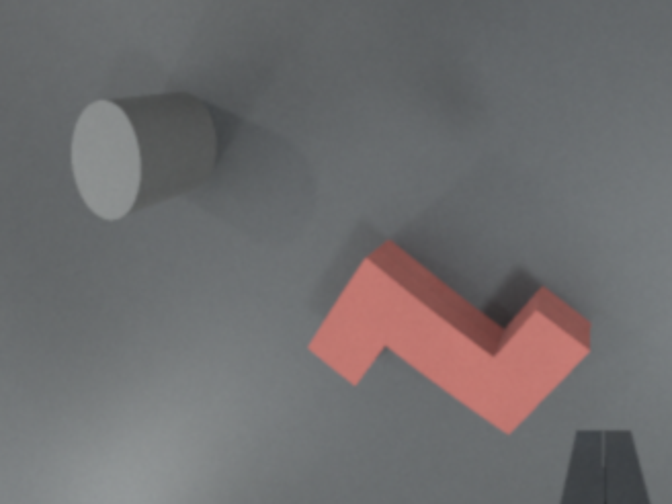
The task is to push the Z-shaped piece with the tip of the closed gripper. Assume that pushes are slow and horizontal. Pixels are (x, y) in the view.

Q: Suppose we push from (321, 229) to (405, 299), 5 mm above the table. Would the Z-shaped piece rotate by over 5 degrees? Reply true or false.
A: false
